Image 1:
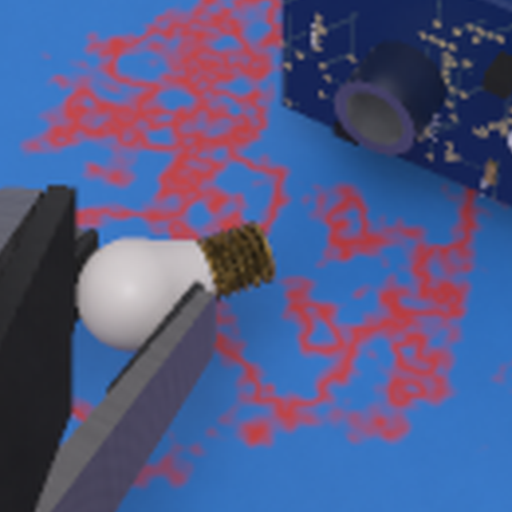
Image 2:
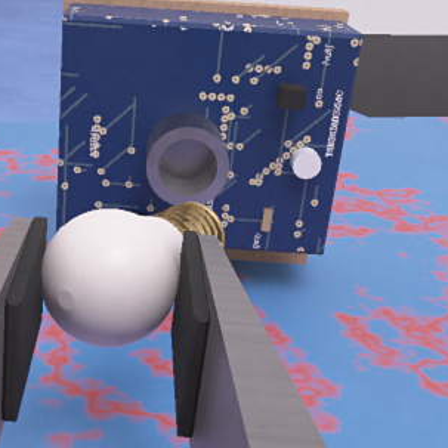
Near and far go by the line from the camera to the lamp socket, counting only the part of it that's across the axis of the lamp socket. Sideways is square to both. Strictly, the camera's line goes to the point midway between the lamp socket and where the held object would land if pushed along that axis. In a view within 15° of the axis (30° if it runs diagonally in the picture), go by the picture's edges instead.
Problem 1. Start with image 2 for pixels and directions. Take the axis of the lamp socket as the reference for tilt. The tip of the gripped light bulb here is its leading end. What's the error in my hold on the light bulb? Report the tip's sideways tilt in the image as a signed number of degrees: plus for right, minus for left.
32°

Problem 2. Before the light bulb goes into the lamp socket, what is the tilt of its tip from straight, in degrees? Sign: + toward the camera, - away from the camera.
-10°

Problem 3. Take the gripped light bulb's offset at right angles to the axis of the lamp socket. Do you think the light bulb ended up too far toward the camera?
Yes
